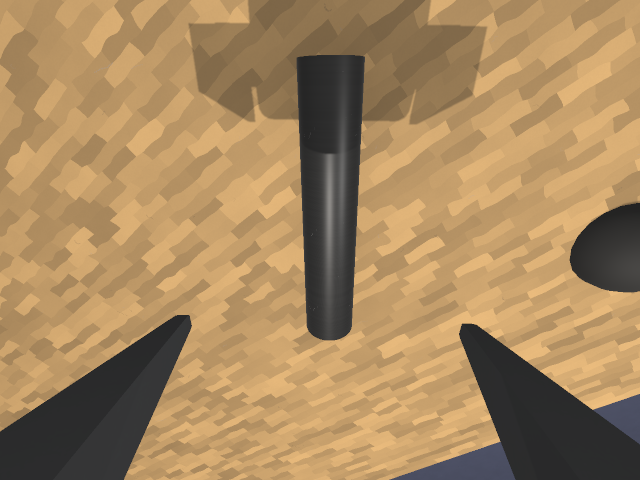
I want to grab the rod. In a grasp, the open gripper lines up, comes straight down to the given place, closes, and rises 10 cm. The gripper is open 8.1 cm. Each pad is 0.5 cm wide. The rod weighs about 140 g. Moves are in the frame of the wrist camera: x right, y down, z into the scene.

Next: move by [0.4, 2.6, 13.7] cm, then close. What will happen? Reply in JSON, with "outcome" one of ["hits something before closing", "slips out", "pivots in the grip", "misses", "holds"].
{"outcome": "holds"}
